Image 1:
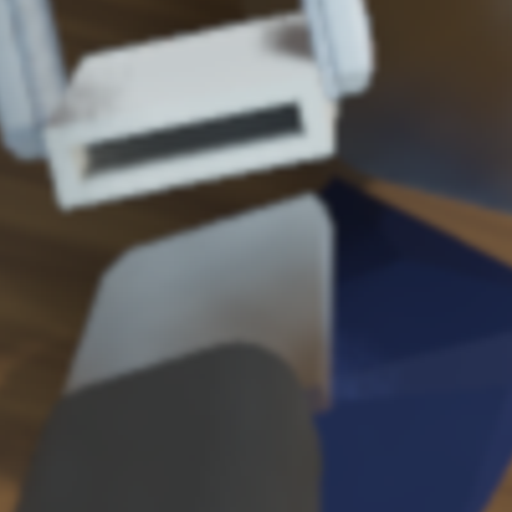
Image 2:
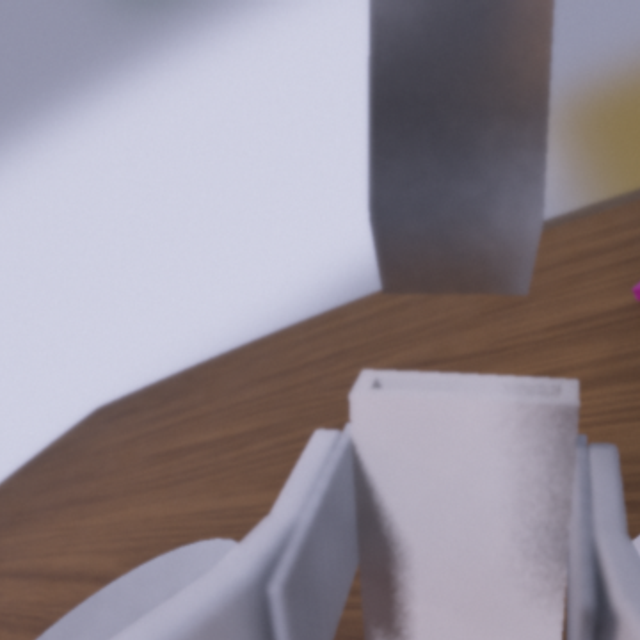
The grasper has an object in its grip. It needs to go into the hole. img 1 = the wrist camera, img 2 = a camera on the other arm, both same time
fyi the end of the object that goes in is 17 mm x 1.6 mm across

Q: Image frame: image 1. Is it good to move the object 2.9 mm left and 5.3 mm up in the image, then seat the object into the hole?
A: No. Turn the object 6° clockwise, as seen from its rear end. Then make that move, and guide it straight in.
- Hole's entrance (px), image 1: (187,141)
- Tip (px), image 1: (221,227)
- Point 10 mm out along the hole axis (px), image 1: (179,167)
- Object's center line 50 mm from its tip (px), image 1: (185,422)
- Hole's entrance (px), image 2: (466,386)
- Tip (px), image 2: (455,293)
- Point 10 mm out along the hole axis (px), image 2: (468,287)
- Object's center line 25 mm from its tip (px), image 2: (460,42)
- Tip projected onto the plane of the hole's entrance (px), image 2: (454,364)
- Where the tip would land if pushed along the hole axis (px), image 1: (226,205)

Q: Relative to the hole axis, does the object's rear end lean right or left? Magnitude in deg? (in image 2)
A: 0°
